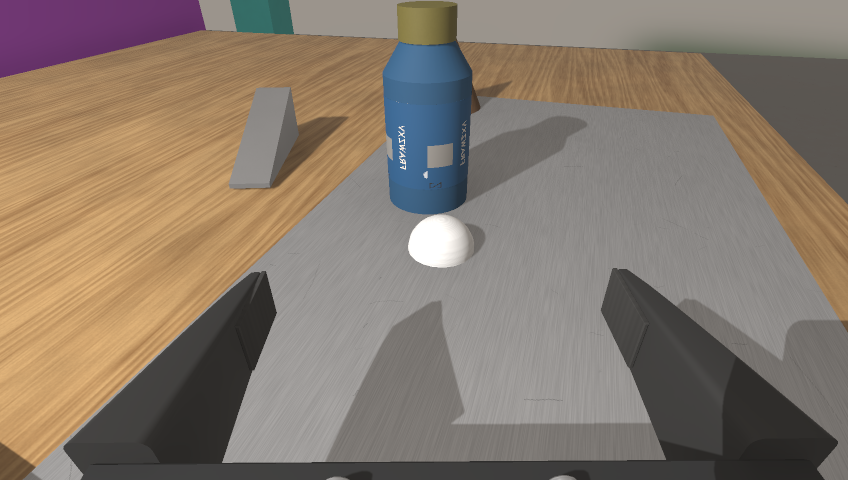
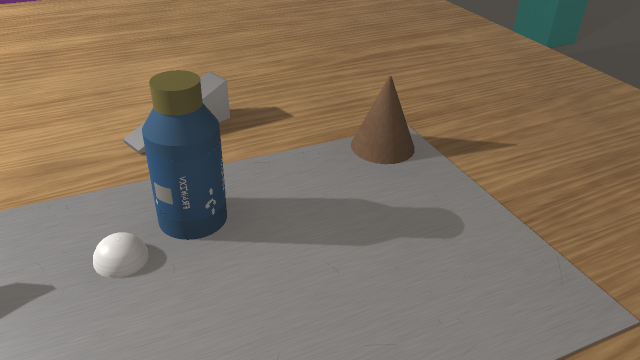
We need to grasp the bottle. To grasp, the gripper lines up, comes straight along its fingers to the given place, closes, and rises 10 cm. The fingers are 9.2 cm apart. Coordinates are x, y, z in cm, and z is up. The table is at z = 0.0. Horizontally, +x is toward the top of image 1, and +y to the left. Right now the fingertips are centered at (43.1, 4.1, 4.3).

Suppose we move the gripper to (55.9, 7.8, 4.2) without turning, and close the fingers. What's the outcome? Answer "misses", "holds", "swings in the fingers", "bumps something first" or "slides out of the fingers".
bumps something first
